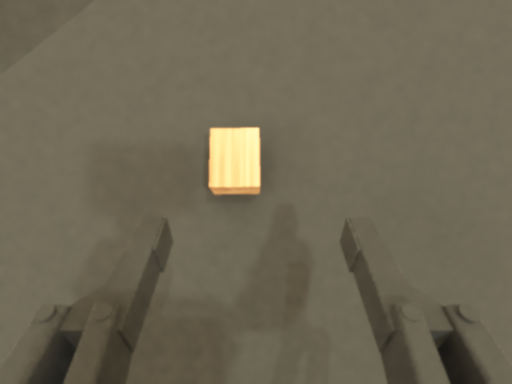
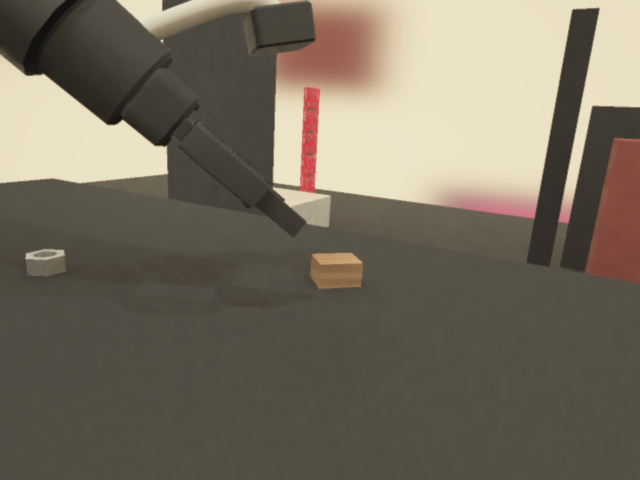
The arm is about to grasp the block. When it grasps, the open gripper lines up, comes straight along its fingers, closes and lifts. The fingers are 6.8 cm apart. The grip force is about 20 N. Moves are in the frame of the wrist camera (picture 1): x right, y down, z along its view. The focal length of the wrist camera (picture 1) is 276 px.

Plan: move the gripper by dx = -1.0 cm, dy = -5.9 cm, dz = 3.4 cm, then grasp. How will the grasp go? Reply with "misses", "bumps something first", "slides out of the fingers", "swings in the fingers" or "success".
misses
